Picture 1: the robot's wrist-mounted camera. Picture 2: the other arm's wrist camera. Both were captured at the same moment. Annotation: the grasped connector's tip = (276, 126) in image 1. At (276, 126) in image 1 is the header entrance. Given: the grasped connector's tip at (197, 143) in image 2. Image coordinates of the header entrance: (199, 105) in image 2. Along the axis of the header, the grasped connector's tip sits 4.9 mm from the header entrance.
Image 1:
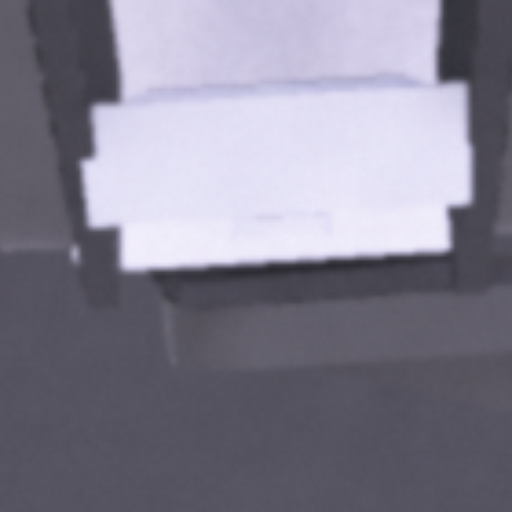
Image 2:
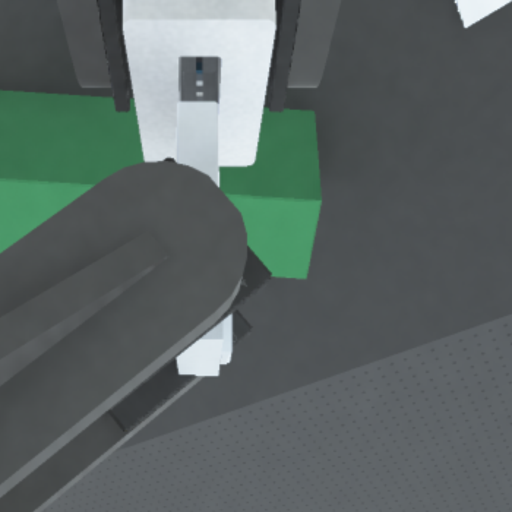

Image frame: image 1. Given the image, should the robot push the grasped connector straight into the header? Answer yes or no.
Yes. It's lined up and straight, so guide it straight in.
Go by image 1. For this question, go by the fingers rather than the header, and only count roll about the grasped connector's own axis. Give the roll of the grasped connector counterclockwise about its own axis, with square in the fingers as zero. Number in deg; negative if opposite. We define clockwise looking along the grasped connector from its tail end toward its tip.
1
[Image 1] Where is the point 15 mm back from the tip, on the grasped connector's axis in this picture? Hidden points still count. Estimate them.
(276, 141)
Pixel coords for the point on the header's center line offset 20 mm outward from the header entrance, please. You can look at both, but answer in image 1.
(276, 146)
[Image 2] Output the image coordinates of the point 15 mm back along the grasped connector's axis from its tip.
(198, 264)
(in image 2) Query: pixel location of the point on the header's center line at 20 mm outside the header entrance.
(200, 264)
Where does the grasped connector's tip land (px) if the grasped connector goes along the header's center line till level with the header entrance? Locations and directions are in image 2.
(197, 105)
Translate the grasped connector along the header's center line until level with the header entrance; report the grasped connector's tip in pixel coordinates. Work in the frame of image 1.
(276, 122)
